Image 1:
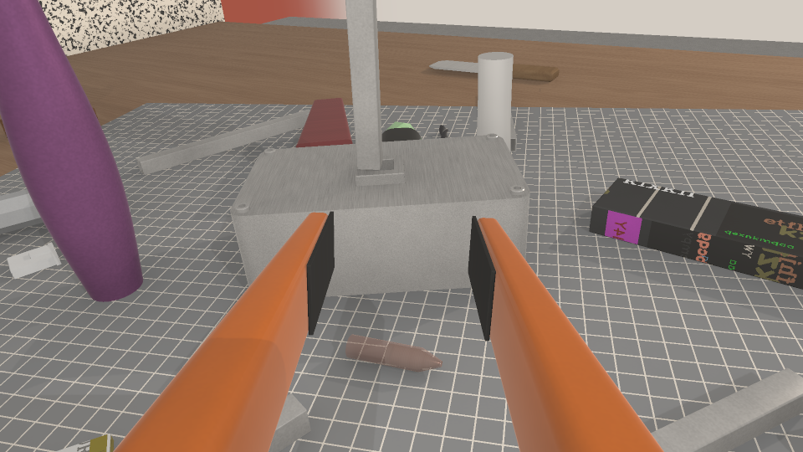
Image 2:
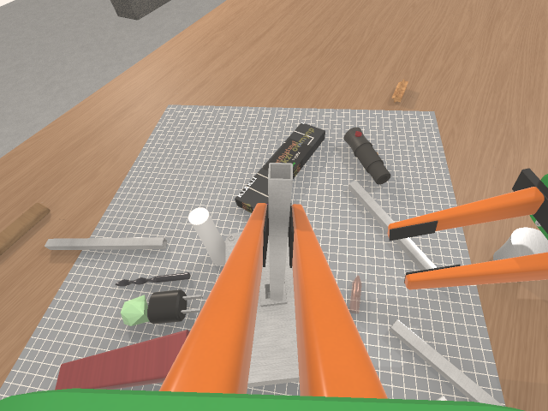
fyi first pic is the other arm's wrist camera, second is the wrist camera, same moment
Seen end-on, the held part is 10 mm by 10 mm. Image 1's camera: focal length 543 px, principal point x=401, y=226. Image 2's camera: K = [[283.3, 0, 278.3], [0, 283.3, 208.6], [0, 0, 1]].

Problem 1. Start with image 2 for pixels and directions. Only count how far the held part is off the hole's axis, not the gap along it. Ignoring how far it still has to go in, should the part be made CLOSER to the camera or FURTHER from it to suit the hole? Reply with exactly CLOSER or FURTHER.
FURTHER

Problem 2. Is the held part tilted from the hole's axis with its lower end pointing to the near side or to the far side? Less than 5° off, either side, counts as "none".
none

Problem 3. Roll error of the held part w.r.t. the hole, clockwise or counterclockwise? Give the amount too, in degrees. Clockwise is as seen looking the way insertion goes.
7° clockwise

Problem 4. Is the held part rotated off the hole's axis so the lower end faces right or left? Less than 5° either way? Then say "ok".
Left

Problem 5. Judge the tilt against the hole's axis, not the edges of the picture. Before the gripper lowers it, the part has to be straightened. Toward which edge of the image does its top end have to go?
Left

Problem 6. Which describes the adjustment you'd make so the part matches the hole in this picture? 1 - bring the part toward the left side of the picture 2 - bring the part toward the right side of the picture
1

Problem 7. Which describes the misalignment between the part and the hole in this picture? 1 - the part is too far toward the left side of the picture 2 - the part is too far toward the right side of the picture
2

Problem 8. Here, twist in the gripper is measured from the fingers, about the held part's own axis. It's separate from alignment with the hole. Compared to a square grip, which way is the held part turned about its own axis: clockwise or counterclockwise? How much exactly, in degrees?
0°

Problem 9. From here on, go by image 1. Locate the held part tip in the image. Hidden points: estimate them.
x=370, y=163

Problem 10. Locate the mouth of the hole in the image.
x=380, y=164

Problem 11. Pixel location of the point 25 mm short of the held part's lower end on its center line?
x=367, y=110

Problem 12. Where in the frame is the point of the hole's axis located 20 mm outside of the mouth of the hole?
x=376, y=121

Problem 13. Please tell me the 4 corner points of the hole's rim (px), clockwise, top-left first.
x=367, y=160, x=392, y=158, x=393, y=169, x=366, y=171

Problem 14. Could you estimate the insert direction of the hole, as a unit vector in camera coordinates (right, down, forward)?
[0.06, 0.87, 0.50]

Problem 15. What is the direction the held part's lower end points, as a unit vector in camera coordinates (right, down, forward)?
[0.02, 0.81, 0.58]

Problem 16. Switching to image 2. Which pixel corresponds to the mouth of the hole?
x=272, y=290

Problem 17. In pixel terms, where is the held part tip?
x=276, y=294

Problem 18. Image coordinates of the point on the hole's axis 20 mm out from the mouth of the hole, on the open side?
x=269, y=281

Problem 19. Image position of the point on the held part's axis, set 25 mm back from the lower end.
x=277, y=281

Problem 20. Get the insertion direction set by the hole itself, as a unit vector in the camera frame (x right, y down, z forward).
[0.08, 0.57, 0.82]

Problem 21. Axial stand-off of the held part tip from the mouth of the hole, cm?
0.21 cm

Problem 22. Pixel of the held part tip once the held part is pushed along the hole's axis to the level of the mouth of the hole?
x=276, y=295

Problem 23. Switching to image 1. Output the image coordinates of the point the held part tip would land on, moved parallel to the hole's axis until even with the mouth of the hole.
x=370, y=168
